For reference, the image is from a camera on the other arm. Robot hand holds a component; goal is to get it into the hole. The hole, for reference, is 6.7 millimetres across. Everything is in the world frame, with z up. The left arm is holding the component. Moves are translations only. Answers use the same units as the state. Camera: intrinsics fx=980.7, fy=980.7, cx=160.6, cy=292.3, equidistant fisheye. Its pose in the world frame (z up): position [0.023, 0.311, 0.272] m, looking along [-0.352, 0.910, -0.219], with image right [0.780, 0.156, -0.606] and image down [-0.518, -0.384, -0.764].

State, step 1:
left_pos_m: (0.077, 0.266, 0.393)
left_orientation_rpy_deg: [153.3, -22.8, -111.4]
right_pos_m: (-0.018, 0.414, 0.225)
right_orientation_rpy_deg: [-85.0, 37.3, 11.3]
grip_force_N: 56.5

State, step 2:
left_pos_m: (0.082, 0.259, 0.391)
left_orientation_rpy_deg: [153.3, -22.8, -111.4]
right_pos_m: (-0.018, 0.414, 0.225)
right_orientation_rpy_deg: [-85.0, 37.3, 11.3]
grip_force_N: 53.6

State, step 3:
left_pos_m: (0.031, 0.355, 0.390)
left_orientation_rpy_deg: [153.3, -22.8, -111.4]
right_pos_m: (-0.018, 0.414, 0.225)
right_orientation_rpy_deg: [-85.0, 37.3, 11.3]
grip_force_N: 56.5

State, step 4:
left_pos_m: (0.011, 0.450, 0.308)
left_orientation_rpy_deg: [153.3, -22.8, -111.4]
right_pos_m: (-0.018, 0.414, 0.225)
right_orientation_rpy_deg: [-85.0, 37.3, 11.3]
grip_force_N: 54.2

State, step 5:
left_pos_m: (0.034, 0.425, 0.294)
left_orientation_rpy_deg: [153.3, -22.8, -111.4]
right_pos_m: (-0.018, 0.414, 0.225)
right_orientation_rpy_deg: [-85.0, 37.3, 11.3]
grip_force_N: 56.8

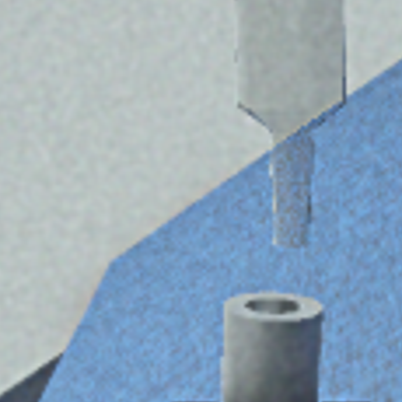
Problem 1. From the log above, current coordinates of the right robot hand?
(-0.018, 0.414, 0.225)
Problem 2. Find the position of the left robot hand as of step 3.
(0.031, 0.355, 0.390)
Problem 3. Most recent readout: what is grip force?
56.8 N
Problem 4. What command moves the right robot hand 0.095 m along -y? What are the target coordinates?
(-0.018, 0.319, 0.225)
